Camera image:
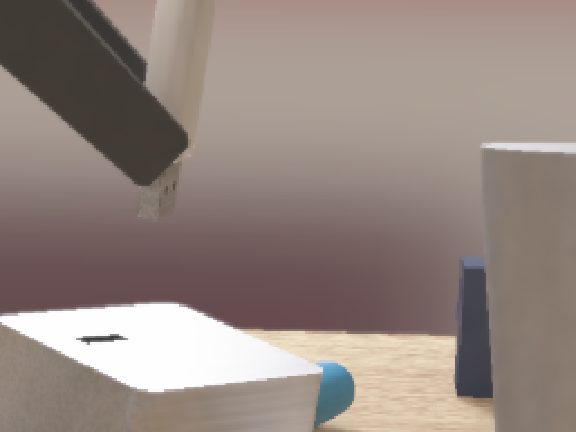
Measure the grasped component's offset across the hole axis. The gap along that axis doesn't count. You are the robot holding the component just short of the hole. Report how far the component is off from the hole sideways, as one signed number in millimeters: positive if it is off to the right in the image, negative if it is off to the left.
+7.0 mm
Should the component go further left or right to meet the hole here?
left
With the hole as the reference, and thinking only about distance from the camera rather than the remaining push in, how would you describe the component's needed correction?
Further from the camera
